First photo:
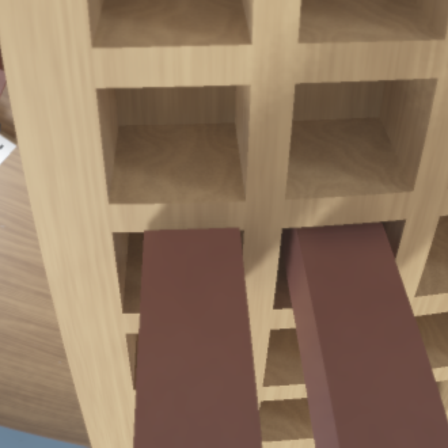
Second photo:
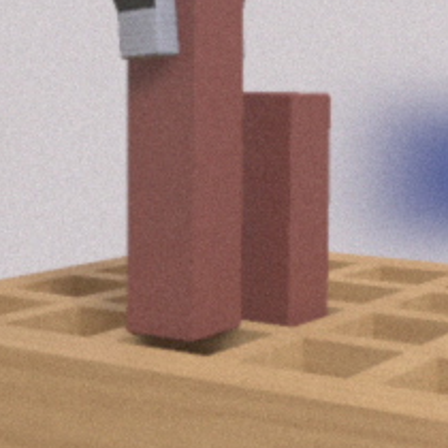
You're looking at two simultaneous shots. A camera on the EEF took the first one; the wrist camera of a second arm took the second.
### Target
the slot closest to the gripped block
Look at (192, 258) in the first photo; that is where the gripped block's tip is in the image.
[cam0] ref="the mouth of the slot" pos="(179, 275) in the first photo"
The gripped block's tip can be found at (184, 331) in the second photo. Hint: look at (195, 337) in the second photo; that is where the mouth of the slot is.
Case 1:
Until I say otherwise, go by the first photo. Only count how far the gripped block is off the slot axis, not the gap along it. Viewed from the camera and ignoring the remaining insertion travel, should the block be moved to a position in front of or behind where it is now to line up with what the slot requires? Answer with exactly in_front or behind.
behind
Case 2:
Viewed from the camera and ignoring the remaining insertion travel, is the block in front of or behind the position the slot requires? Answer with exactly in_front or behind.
in_front
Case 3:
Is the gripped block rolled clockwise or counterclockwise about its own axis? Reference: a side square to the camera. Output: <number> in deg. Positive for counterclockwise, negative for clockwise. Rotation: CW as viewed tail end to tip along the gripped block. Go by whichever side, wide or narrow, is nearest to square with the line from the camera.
0
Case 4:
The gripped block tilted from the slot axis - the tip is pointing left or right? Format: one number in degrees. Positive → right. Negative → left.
0
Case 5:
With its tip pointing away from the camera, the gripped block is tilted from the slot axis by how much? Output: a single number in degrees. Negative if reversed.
0
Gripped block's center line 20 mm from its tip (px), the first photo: (194, 343)
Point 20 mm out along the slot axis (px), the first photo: (179, 359)
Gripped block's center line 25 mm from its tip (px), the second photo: (185, 214)
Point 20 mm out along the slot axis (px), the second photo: (196, 241)
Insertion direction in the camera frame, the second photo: [-0.02, 1.00, 0.06]
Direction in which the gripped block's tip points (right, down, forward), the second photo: [-0.02, 1.00, 0.06]
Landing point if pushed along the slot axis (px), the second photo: (184, 332)
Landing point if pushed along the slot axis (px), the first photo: (192, 257)
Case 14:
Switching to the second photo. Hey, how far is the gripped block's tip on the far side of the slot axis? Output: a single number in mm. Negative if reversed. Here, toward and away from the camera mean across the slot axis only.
5.1
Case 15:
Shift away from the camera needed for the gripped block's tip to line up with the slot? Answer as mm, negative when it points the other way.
-5.1
